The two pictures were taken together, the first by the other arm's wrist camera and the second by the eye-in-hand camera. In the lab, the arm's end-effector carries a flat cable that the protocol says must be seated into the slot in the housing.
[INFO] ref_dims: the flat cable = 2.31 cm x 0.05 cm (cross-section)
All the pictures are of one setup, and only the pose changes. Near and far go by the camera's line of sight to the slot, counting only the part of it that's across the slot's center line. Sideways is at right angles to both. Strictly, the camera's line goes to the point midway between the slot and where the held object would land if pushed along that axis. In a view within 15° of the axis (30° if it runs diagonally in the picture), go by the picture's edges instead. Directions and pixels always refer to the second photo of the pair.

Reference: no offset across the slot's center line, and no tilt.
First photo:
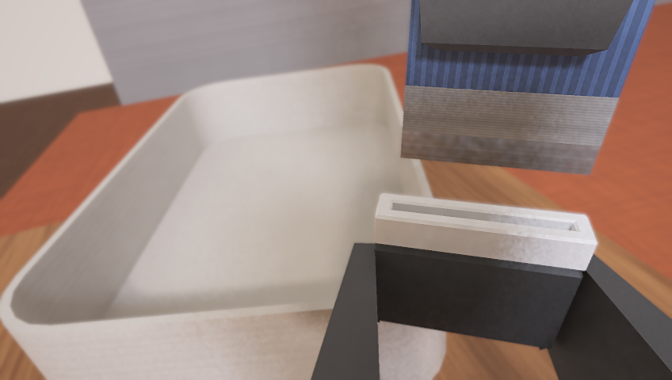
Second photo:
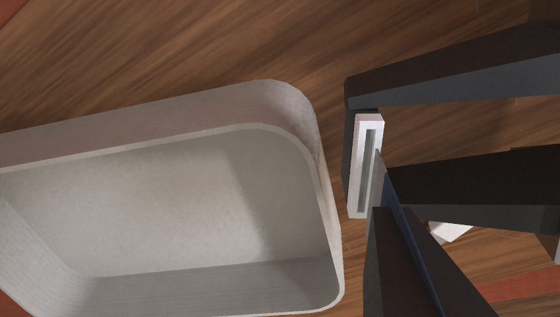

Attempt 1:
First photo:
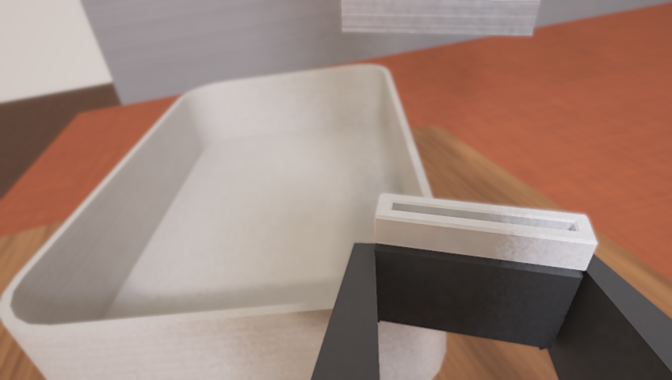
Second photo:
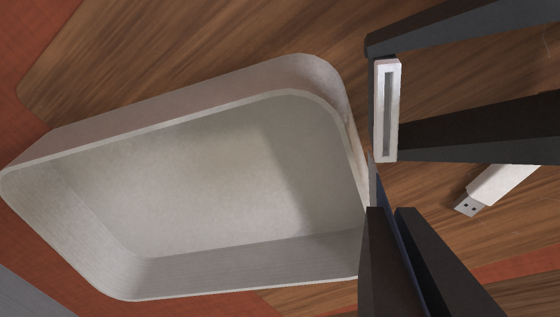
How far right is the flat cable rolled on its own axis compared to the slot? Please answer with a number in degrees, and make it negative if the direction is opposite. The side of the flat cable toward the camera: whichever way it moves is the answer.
-2.1
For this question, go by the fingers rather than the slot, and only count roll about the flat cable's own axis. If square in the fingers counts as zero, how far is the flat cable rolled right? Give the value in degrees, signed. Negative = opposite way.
-7.9

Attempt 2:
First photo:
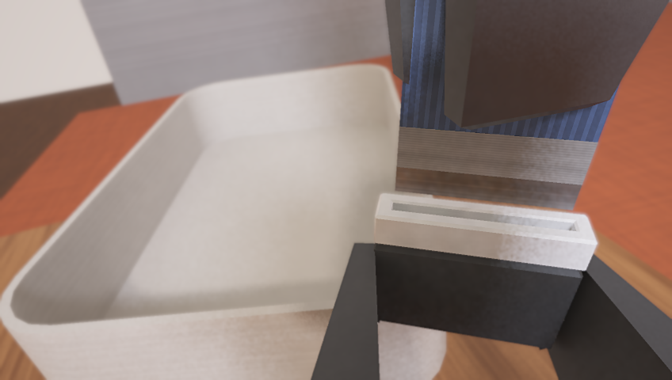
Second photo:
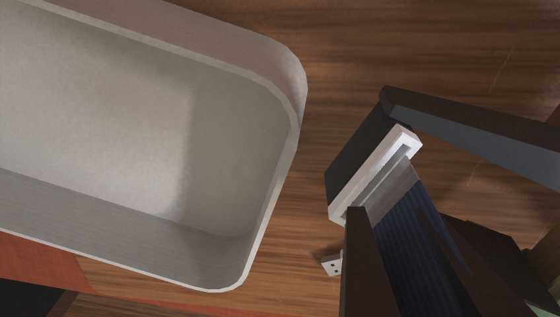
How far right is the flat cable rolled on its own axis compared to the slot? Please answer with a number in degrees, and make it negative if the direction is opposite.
0.0
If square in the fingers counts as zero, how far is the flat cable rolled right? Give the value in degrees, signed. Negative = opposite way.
30.9

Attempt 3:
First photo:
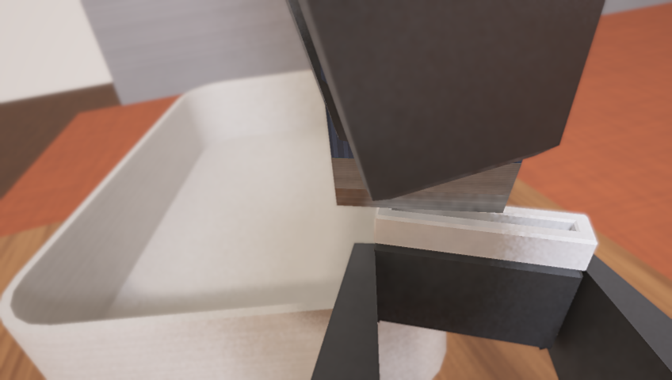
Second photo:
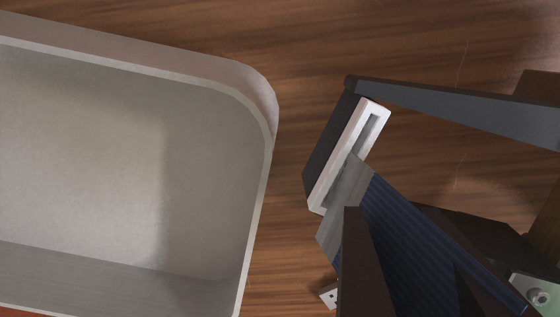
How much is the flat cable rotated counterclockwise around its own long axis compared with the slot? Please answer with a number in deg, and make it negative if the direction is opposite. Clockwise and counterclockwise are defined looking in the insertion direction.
5.8
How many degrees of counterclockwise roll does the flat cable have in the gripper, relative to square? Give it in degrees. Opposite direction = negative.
-20.5

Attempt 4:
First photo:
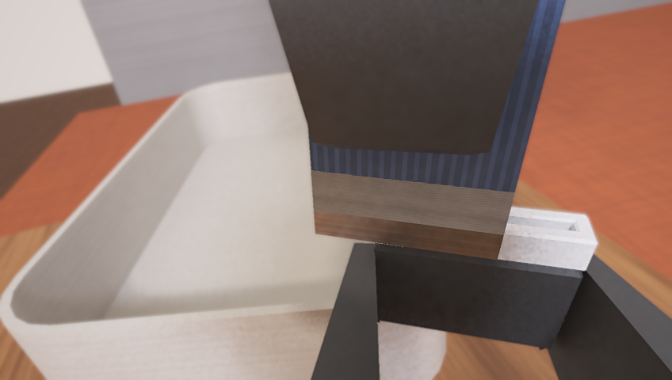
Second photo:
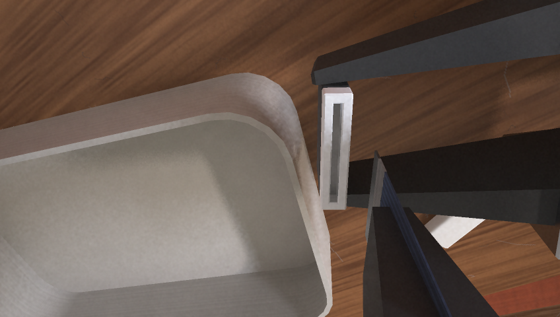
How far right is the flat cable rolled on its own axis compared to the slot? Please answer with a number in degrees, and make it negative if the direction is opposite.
0.9
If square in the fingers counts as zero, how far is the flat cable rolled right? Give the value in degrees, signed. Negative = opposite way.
0.0
